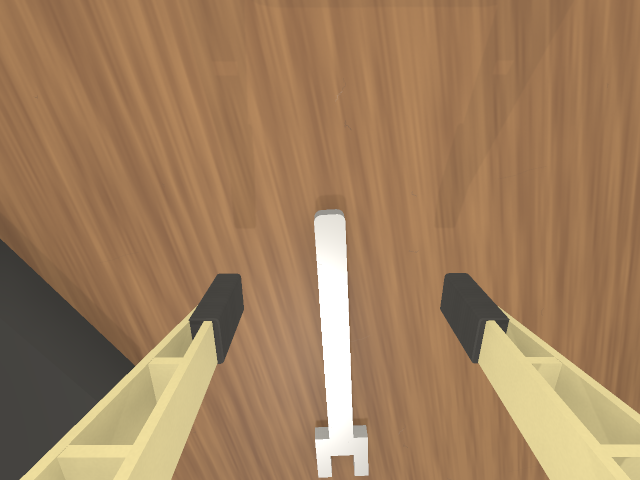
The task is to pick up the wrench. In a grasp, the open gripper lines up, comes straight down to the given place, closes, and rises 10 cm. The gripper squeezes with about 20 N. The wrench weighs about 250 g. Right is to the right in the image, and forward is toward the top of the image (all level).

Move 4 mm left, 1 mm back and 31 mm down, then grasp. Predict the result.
It's held firmly, and lifts cleanly.

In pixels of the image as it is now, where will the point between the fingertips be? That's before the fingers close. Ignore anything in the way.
[332, 266]

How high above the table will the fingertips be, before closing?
4 mm
